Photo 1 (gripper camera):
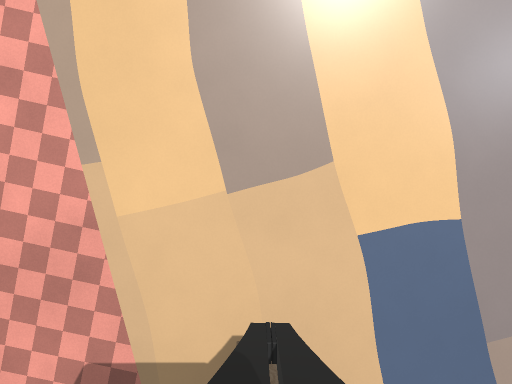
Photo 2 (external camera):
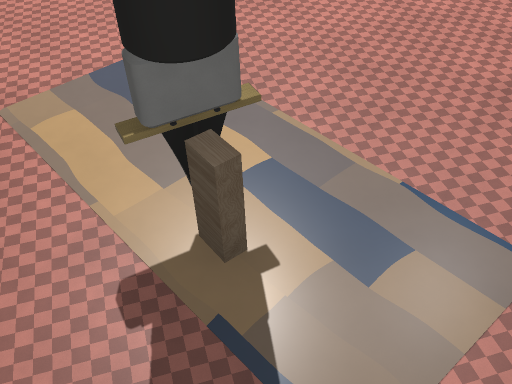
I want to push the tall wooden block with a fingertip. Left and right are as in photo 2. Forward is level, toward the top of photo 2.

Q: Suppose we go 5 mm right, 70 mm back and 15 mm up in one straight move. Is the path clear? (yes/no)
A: no
